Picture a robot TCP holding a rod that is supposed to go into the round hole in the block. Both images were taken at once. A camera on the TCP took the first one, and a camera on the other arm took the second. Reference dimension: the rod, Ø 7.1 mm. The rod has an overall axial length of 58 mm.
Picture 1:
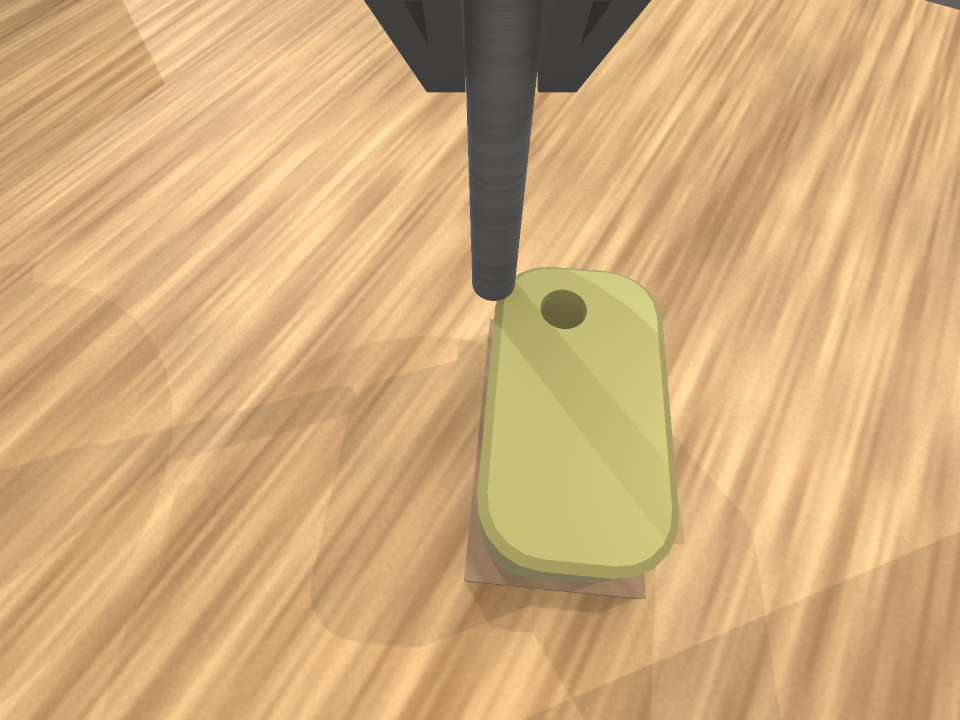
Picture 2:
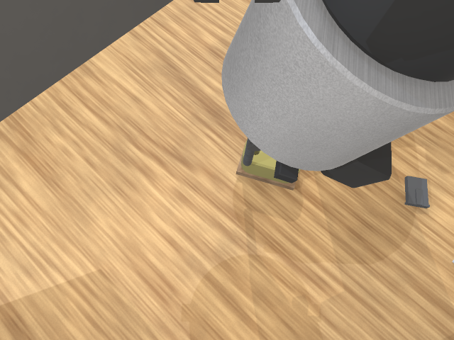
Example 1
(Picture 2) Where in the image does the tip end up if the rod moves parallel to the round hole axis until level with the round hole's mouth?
[247, 162]

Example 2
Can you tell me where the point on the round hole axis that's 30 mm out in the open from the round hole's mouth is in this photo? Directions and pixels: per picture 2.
[260, 132]

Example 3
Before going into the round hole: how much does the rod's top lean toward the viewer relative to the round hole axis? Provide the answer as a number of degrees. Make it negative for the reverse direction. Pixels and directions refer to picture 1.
0

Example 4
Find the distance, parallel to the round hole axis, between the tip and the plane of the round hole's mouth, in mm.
1 mm

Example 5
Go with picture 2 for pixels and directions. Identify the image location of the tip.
[247, 161]

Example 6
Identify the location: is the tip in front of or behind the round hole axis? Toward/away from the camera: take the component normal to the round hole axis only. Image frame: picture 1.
Behind

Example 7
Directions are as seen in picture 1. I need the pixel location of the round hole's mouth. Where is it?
[563, 308]

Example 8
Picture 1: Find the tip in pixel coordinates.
[493, 283]

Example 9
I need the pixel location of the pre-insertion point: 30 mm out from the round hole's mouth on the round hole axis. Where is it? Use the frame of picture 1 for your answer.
[606, 159]

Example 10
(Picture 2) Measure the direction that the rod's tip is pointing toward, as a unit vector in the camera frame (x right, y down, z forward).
[-0.03, 0.38, 0.93]

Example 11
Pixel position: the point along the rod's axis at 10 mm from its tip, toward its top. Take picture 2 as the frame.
[248, 156]

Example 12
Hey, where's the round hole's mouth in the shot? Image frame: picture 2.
[255, 150]

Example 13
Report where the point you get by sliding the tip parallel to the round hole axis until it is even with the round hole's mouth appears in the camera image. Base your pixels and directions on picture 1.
[493, 285]

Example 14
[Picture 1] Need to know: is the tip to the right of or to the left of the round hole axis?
Left

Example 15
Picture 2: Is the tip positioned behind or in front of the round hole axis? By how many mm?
12 mm in front
